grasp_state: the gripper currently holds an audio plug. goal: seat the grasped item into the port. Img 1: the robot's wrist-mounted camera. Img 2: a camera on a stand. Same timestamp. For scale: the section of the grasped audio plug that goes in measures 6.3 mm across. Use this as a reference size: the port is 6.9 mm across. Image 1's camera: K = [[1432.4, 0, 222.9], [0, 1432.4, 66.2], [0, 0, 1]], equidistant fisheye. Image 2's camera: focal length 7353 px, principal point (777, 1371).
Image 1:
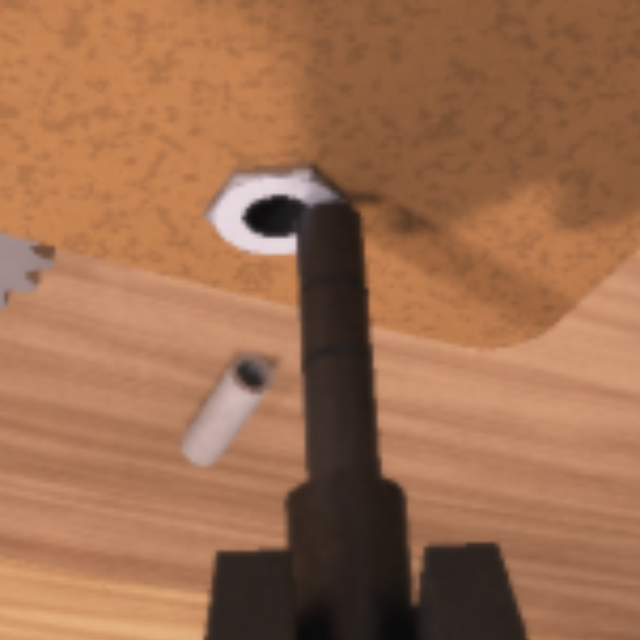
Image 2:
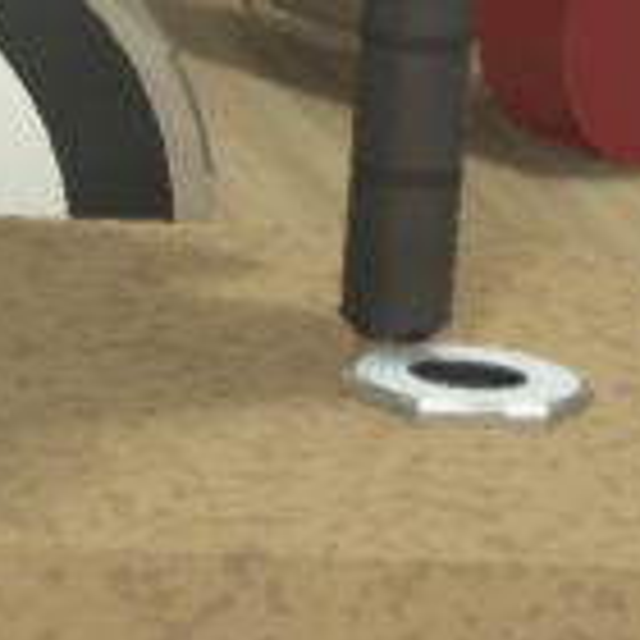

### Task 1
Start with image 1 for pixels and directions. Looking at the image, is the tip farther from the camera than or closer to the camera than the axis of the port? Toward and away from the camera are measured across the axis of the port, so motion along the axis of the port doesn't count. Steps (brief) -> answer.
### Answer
Image 1: tip at (328, 214), port at (278, 216)
Image 2: tip at (394, 334), port at (467, 375)
Let g be the gap along the axis, d the offset away from image 1's camera, and s the offset to the right in image 1
s ≈ 4.8 mm
In image 1 it looks 0.0 mm out along the axis: 0.8 g + 0.6 d - 0.01 s = 0.0
In image 2 it looks -4.3 mm across the axis (right is positive): 0.79 d - 0.62 s = -4.3
Solving: g = 1.3 mm, d = -1.7 mm
So: Closer
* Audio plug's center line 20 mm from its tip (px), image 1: (339, 397)
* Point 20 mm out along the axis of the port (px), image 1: (284, 396)
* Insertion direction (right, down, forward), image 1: [-0.01, -0.74, 0.68]
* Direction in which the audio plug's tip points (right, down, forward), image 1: [-0.01, -0.74, 0.68]
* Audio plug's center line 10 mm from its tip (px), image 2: (407, 158)
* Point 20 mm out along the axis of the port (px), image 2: (495, 19)
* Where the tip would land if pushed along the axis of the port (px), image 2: (392, 356)
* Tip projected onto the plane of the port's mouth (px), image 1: (327, 203)
